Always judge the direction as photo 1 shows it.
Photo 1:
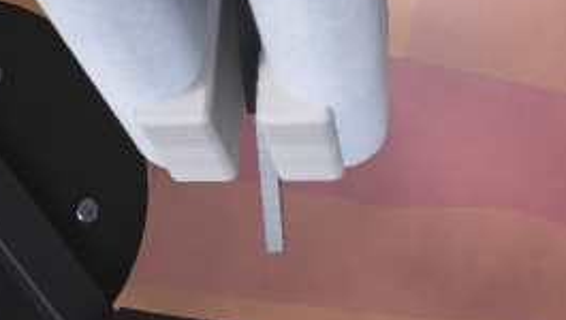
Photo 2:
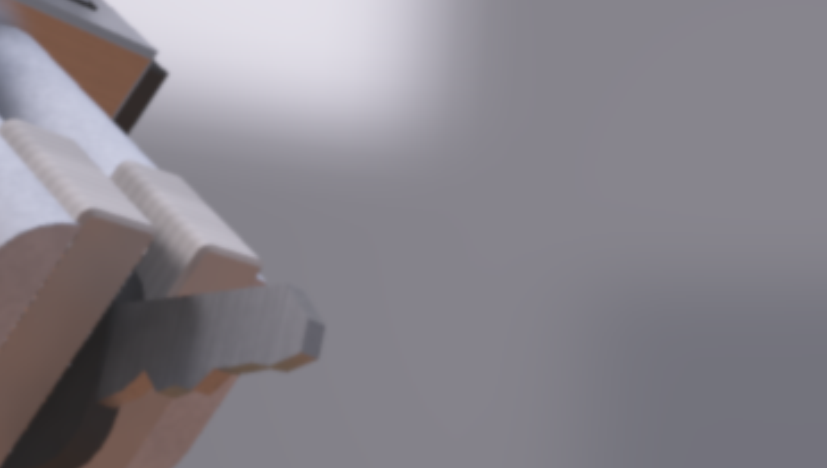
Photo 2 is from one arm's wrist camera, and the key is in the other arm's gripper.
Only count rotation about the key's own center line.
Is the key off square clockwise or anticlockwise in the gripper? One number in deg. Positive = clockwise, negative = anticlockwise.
-6
